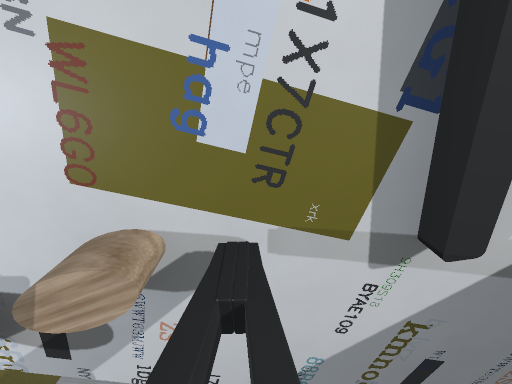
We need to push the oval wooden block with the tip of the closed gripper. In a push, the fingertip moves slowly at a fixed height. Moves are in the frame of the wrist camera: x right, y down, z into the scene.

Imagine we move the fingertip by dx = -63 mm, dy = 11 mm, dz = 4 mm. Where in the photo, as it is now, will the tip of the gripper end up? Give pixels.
(144, 270)

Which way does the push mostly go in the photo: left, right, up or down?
left

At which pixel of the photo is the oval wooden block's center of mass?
(97, 278)

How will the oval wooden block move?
It slides along with almost no turn.

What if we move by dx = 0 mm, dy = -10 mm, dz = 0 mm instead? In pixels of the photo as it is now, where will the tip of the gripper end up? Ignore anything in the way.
(238, 240)

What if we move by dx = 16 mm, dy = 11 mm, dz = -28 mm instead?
(266, 296)

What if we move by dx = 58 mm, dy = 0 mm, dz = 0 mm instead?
(329, 256)
